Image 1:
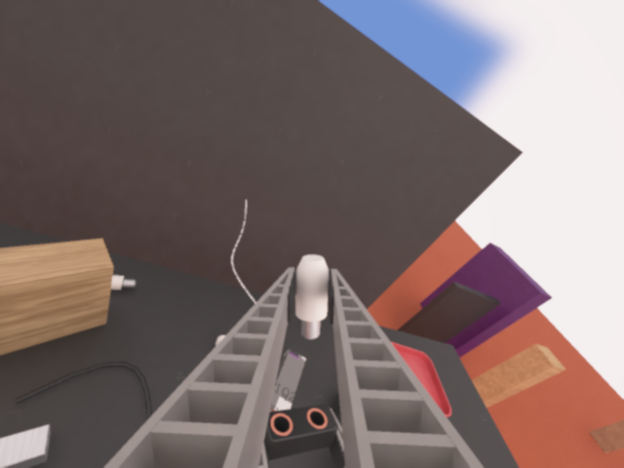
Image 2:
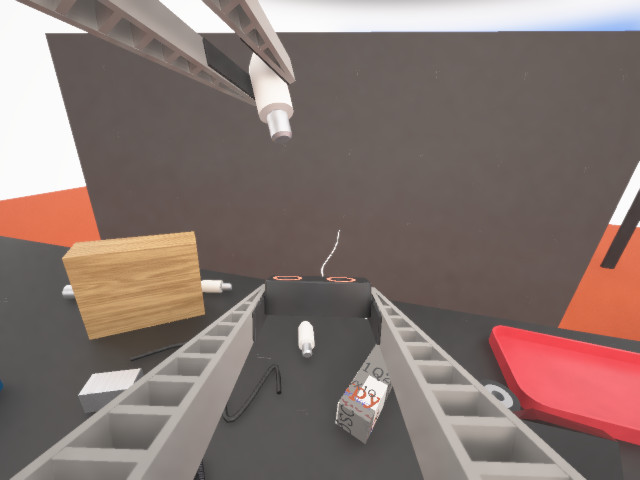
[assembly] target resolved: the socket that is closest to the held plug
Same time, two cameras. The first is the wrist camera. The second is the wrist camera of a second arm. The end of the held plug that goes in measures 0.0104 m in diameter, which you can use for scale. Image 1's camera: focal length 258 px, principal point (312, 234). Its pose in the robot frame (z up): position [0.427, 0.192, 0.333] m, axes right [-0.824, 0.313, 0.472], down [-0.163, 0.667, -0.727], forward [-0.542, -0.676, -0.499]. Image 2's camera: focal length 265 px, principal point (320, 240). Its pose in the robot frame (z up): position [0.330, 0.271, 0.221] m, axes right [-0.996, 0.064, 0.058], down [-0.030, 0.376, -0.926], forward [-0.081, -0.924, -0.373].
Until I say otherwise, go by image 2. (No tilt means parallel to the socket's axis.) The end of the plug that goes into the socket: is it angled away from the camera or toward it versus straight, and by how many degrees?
Toward the camera, 9°
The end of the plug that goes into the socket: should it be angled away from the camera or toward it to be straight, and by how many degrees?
Away from the camera, 9°
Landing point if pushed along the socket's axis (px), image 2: (278, 278)
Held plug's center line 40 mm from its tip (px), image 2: (265, 67)
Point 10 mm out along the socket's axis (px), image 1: (286, 411)
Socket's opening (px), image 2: (287, 277)
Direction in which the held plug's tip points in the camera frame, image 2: [0.23, 0.96, -0.12]
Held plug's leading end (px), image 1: (310, 335)
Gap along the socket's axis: 68.0 mm
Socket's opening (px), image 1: (281, 424)
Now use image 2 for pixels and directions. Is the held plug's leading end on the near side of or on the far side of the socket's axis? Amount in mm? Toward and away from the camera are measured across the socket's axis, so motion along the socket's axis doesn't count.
Near side, 0.4 mm
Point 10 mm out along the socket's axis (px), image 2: (288, 257)
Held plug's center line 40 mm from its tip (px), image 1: (312, 269)
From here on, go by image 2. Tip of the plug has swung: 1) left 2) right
2
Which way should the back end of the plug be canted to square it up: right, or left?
It should be canted right.
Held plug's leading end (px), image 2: (282, 139)
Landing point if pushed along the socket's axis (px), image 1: (276, 426)
